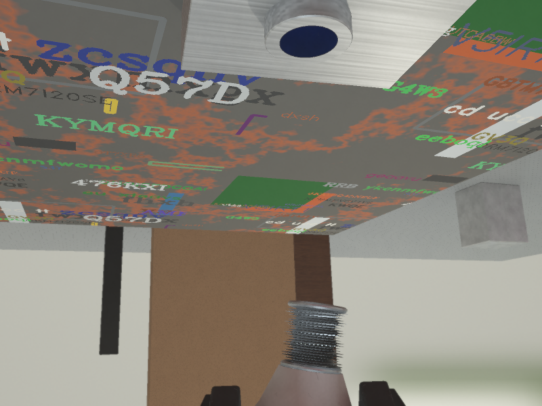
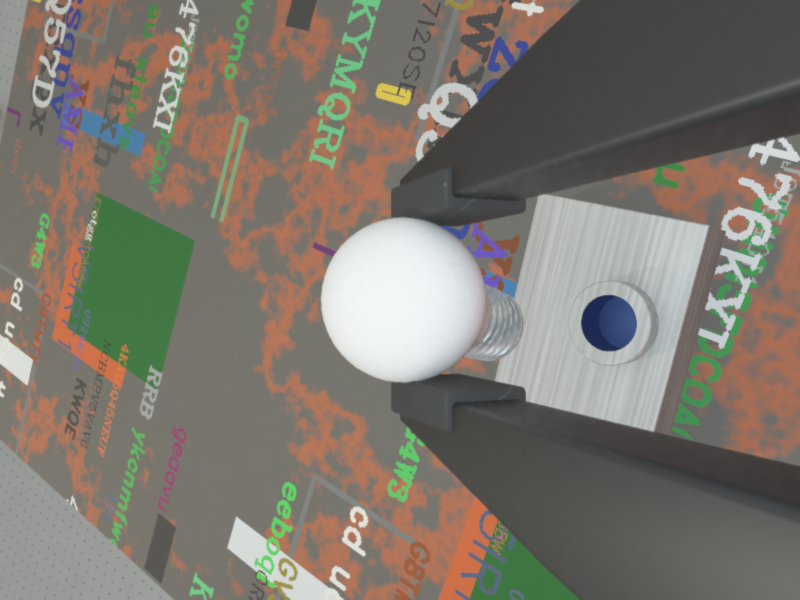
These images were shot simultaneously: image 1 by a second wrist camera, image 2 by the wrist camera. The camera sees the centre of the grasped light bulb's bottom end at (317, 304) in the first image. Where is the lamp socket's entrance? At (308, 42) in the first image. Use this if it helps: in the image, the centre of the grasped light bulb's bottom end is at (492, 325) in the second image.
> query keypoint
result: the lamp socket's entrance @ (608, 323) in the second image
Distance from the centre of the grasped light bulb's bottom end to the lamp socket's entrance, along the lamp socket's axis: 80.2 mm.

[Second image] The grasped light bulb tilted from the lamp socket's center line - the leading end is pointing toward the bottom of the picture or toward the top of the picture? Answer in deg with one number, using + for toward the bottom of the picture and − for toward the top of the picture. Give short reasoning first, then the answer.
Leading end at (492, 325)
50 mm back along its center line: (361, 287)
If it were straight, that would be at (361, 333)
The difference has a component of 45.9 px toward the top of the picture
At about 5.59 px/mm, that's 45.9 / 5.59 = 8.2 mm
Its back end leans asin(8.2 / 50) = 9° that way, so its leading end points toward the bottom of the picture
=> 9
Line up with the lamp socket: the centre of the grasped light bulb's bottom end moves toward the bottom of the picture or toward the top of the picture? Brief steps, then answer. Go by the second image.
Leading end at (492, 325), lamp socket at (608, 323)
Gap along the axis ≈ 80.2 mm
Pushed straight in, it lands at (608, 318)
Its miss has a component of 4.5 px toward the top of the picture
Scale that way ≈ 3.12 px/mm
Offset = 4.5 / 3.12 = 1.4 mm
=> Down
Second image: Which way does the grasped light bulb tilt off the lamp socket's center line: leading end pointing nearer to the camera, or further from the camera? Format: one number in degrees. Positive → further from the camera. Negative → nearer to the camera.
0
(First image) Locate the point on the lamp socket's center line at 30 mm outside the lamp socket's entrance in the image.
(313, 132)
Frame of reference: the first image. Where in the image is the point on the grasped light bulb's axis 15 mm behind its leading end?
(311, 361)
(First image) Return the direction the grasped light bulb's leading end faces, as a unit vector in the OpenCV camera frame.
[0.13, -0.96, 0.23]
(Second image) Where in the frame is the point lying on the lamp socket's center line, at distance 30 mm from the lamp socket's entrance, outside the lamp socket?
(573, 325)
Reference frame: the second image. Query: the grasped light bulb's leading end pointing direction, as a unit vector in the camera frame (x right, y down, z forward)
[0.57, 0.16, 0.81]
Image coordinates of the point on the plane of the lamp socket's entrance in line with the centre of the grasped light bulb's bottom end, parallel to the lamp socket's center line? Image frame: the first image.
(303, 42)
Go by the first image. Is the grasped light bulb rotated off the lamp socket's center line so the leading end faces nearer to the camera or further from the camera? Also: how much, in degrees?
0 degrees
